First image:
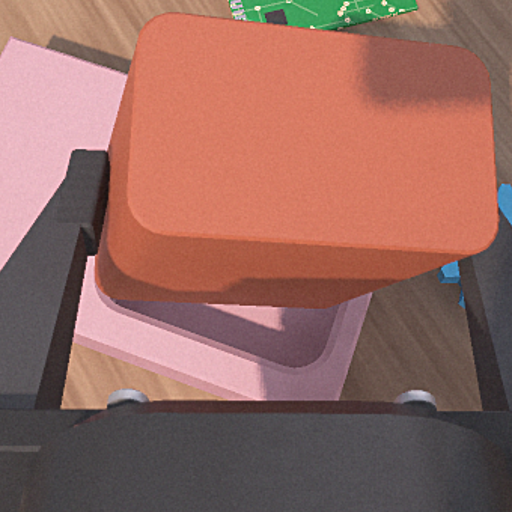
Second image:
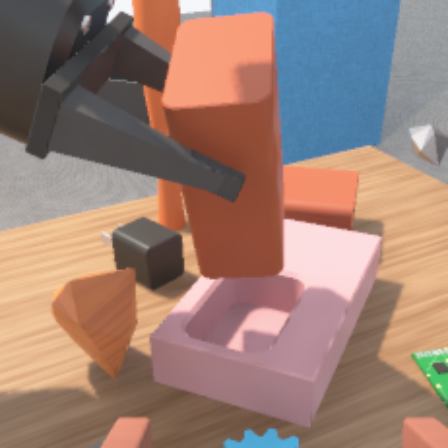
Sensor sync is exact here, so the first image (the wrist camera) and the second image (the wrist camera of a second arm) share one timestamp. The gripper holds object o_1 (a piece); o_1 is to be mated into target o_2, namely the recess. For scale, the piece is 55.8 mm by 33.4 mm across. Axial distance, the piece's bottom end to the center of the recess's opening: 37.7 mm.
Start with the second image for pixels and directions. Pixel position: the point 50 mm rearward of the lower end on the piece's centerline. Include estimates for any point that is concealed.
(229, 123)

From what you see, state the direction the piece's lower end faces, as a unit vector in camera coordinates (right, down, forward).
[0.13, 0.62, 0.78]

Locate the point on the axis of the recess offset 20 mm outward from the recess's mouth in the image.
(248, 265)

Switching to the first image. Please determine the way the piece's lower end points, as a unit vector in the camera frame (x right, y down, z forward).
[-0.24, 0.29, 0.93]

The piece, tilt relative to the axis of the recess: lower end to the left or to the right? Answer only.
left

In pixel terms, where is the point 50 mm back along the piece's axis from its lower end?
(281, 173)

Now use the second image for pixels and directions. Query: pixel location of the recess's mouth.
(247, 303)

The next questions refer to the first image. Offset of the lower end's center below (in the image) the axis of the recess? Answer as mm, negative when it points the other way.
2

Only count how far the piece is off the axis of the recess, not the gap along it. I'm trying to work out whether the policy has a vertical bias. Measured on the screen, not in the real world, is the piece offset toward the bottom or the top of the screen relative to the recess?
Bottom

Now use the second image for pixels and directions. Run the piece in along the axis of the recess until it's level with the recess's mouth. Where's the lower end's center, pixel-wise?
(243, 303)

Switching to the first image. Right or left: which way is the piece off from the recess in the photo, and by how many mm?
Right, 1 mm

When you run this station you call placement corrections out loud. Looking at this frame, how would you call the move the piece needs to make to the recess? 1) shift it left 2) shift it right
1

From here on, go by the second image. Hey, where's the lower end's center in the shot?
(243, 229)

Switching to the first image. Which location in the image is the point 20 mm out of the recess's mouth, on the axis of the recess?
(225, 243)

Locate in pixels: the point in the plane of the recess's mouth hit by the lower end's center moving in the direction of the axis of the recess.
(231, 271)

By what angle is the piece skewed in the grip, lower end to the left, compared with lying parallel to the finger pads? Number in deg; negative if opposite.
14

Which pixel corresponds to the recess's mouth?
(228, 264)

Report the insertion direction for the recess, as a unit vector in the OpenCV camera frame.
[0.00, 0.39, 0.92]

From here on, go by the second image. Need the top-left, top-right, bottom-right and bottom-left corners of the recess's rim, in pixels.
(234, 261), (309, 277), (263, 354), (178, 331)

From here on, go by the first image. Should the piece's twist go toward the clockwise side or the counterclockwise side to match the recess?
clockwise

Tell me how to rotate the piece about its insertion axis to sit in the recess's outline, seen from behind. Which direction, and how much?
Clockwise, 19 degrees

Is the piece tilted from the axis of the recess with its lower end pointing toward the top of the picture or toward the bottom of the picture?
up

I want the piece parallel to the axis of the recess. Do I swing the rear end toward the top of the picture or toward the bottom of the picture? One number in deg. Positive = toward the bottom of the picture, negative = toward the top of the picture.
-5

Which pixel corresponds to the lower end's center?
(224, 229)

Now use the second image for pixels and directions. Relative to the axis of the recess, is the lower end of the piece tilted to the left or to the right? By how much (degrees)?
right, 6°

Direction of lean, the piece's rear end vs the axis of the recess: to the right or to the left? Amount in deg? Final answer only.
left, 6°
